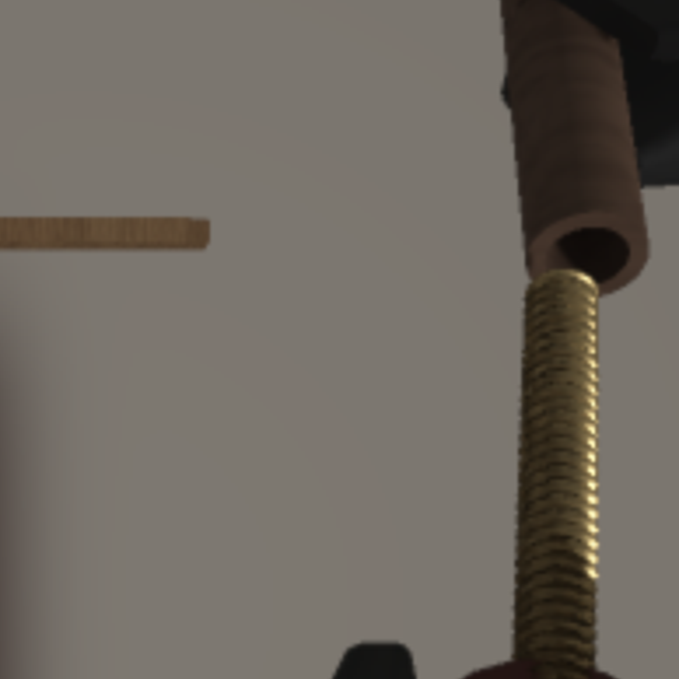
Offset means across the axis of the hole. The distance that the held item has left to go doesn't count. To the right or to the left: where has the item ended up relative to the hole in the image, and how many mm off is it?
To the left, 1.9 mm
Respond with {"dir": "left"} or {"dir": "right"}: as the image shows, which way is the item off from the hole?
{"dir": "left"}
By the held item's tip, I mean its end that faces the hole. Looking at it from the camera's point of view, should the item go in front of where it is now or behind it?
behind
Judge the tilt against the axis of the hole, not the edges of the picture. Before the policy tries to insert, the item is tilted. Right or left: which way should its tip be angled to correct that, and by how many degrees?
Left, 5 degrees
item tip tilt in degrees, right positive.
5
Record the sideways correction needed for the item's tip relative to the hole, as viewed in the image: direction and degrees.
Left, 5°
